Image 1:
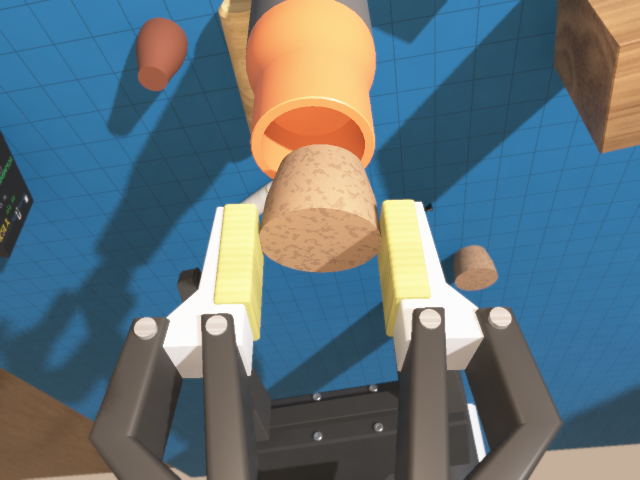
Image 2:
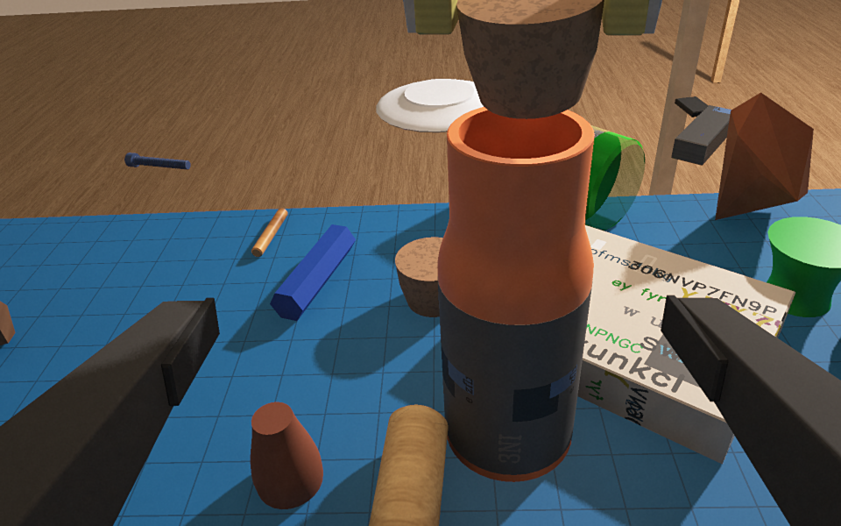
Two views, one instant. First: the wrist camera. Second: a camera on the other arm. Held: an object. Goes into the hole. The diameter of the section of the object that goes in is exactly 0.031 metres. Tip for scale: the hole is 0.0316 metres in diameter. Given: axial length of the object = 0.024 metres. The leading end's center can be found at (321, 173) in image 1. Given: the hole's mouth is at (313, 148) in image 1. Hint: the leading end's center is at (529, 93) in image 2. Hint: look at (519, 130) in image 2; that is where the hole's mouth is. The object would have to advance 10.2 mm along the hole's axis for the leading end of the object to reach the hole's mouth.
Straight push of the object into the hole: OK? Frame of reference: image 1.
Not yet. Swing the object's back end 3 degrees right and 5 degrees toward the camera, pivoting on its leading end. Shift the object 2 mm left and 1 mm toward the camera. Then push it straight in.

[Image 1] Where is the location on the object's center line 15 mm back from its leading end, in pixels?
(320, 216)

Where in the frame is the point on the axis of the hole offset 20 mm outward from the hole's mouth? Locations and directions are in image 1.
(314, 197)

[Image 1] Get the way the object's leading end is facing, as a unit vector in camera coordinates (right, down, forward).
[0.01, -0.85, 0.53]

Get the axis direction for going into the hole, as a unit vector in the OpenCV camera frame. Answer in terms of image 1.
[-0.03, -0.79, 0.61]

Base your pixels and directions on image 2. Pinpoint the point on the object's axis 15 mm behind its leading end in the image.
(529, 34)

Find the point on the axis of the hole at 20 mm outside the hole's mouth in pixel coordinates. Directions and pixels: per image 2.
(522, 53)

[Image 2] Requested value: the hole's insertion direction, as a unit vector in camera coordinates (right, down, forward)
[0.05, 0.81, 0.59]

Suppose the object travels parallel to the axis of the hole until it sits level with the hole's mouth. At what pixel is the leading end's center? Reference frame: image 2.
(528, 131)

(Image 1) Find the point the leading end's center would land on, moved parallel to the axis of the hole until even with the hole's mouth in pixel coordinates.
(320, 149)

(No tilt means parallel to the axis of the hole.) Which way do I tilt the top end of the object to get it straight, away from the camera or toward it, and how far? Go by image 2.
Away from the camera, 5 degrees
